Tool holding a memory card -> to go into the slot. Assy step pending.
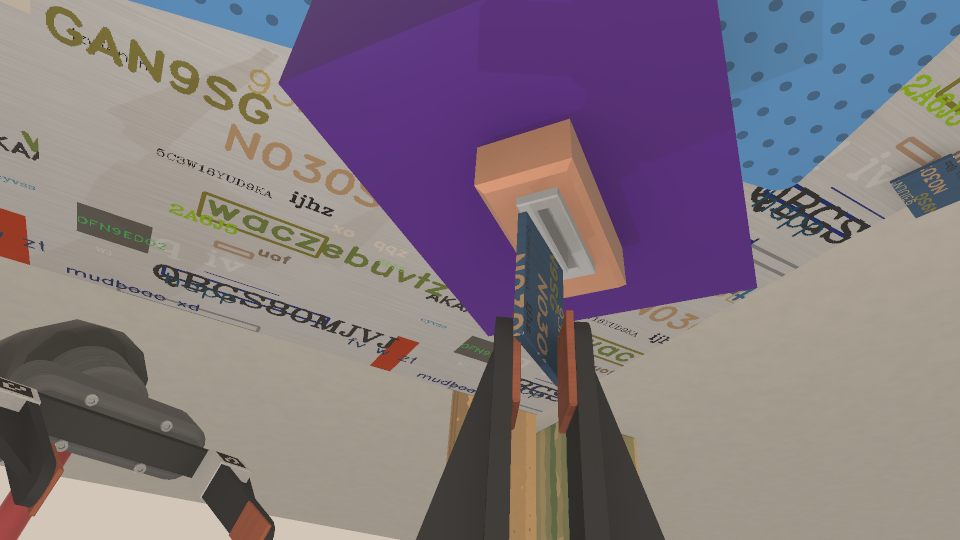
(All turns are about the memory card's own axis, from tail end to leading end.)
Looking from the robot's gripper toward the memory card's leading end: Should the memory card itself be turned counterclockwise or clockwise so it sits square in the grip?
Clockwise

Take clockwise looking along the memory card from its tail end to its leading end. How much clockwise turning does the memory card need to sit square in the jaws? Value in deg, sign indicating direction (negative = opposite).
+28

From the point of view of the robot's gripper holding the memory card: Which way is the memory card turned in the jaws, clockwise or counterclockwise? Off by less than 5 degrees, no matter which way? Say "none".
Counterclockwise

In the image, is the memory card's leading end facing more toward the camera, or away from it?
Away

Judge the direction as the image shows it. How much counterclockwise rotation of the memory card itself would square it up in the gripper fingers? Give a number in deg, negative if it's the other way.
-28
